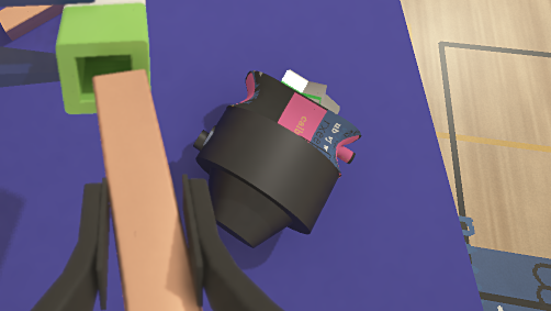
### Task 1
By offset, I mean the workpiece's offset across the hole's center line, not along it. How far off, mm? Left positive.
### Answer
-4.4 mm
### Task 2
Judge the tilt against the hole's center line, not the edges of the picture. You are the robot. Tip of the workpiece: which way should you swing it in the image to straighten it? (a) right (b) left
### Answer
a
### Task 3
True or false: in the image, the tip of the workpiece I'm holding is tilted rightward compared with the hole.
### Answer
False
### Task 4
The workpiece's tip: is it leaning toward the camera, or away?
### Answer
toward
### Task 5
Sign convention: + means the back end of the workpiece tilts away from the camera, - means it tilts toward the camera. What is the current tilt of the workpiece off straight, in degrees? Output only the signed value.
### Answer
+16
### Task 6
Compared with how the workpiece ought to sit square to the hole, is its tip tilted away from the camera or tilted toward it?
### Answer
Toward it
